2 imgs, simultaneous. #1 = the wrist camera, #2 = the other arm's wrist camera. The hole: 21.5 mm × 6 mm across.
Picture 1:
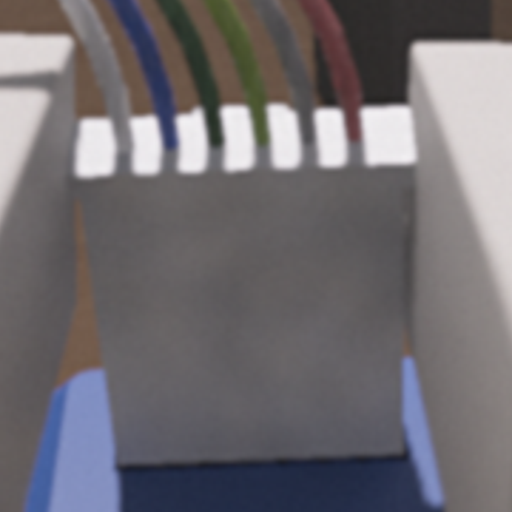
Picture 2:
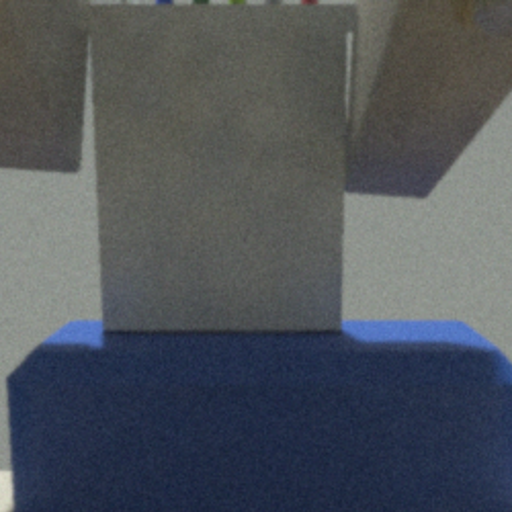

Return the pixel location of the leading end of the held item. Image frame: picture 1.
[260, 435]

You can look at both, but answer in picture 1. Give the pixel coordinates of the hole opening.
[260, 439]

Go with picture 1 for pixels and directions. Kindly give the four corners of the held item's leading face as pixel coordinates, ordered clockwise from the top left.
[120, 414], [399, 403], [404, 456], [116, 467]

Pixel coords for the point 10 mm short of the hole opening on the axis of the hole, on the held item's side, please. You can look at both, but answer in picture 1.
[253, 330]

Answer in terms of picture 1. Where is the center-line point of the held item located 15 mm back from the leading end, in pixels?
[249, 279]

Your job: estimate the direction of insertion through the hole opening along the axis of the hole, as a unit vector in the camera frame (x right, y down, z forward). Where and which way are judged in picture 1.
[0.04, 0.85, 0.52]

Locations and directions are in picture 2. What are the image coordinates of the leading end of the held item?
[223, 327]

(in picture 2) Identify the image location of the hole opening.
[223, 330]

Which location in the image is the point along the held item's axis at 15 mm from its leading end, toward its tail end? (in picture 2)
[221, 153]

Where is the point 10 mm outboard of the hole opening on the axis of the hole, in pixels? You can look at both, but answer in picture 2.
[222, 216]

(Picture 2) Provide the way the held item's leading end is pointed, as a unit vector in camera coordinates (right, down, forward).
[0.00, 0.93, 0.36]

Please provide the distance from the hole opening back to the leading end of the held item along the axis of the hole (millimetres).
0.3

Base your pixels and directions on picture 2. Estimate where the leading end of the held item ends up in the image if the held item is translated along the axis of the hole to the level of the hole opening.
[223, 330]

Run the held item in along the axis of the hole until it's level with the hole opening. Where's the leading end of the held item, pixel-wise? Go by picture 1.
[260, 438]

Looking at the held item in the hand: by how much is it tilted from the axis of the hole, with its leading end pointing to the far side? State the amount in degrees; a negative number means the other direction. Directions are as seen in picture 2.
5.0

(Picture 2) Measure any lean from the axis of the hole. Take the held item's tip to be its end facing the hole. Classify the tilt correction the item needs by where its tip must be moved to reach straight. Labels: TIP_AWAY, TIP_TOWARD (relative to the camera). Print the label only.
TIP_TOWARD

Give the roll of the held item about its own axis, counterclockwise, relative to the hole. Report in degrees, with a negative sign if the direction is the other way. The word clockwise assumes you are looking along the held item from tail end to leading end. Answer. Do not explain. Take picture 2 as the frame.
0.0

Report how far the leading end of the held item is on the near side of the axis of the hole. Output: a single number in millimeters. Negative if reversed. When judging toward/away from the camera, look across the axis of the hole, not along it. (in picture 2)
-0.1

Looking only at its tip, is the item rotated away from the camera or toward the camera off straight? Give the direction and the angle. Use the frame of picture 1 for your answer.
Away from the camera, 5.0°

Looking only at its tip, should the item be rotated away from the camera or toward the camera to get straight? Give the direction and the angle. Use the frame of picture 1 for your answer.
Toward the camera, 5.0°
